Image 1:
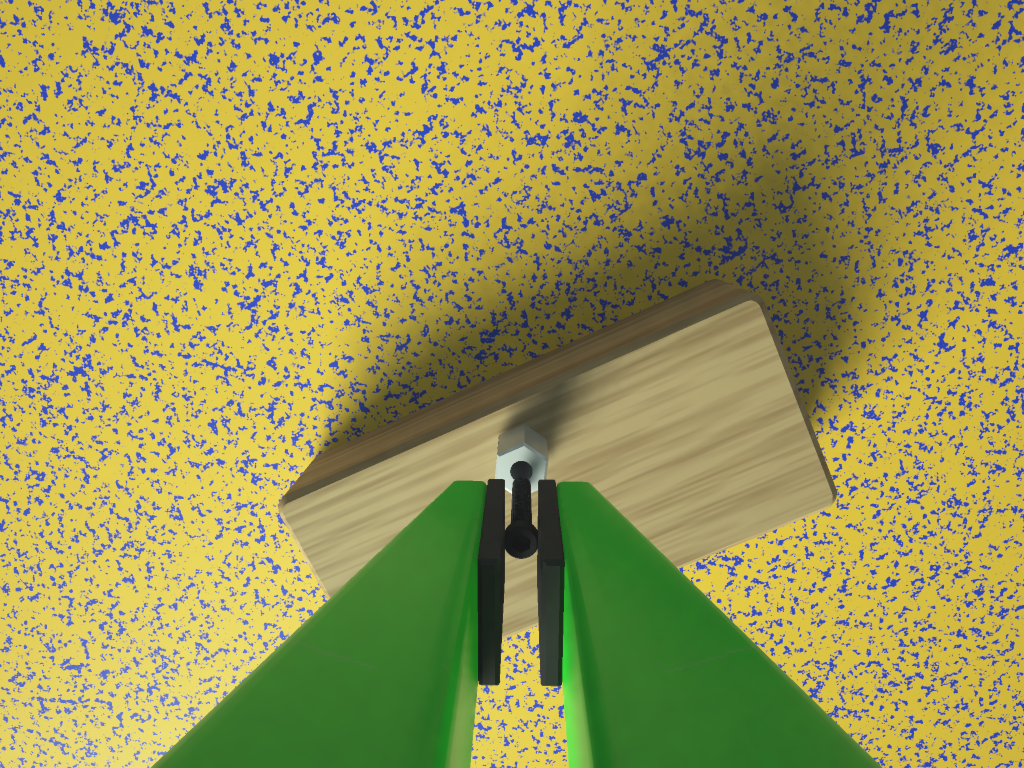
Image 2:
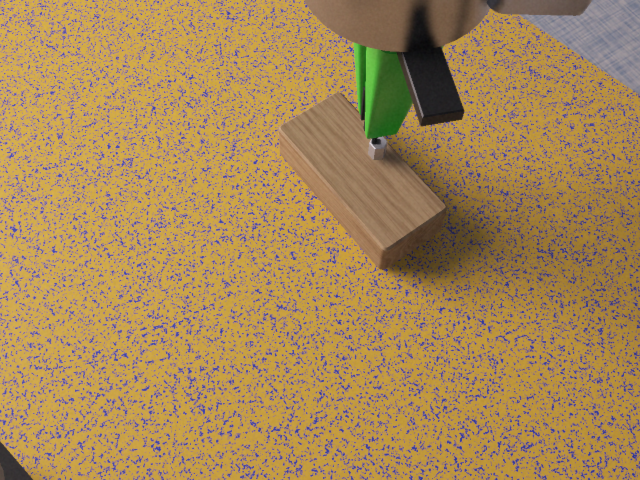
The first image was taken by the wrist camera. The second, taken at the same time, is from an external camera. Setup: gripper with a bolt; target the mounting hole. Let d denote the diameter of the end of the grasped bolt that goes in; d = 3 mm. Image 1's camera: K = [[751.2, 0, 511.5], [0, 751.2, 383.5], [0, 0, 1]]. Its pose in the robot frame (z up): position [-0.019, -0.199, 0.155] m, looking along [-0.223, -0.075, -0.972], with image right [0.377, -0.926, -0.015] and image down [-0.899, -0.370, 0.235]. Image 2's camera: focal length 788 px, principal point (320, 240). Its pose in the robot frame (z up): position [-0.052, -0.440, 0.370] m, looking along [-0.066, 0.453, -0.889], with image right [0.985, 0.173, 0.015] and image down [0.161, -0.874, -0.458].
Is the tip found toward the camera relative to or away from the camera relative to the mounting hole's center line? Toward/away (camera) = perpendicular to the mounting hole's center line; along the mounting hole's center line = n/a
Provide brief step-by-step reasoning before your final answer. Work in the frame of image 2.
Image 2: tip at (374, 142), mounting hole at (378, 141)
Image 1: tip at (521, 485), mounting hole at (521, 471)
Let g be the gap along the axis, d the offset away from image 2's camera, and s the offset to the right in image 2
s ≈ -2.1 mm
In image 2 it looks -0.6 mm out along the axis: 0.57 g + 0.82 d = -0.6
In image 1 it looks 0.0 mm across the axis (right is positive): -0.94 d + 0.35 s = 0.0
Solving: g = 0.1 mm, d = -0.8 mm
Answer: toward

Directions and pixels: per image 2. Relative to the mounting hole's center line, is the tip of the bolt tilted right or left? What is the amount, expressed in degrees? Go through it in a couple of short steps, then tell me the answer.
Tip at (374, 142)
10 mm back along its center line: (375, 130)
If it were straight, that would be at (375, 130)
The difference has a component of 0.0 px left
At about 2.06 px/mm, that's 0.0 / 2.06 = 0.0 mm
Its rear end leans asin(0.0 / 10) = 0° that way
Answer: 0 degrees

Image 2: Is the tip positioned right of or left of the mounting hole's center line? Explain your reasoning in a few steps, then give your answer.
Tip at (374, 142), mounting hole at (378, 141)
Gap along the axis ≈ 0.1 mm
Pushed straight in, it lands at (374, 142)
Its miss has a component of 4.2 px left
Scale that way ≈ 2.01 px/mm
Offset = 4.2 / 2.01 = 2.1 mm
Answer: left

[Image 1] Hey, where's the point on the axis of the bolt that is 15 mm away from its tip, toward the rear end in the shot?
(521, 525)

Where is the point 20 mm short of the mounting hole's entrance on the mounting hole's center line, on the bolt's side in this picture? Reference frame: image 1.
(520, 524)

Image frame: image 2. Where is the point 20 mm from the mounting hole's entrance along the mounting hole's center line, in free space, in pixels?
(381, 117)

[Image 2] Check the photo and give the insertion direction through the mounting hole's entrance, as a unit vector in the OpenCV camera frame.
[-0.01, 0.46, 0.89]

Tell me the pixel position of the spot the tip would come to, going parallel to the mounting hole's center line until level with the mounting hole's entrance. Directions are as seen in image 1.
(521, 484)
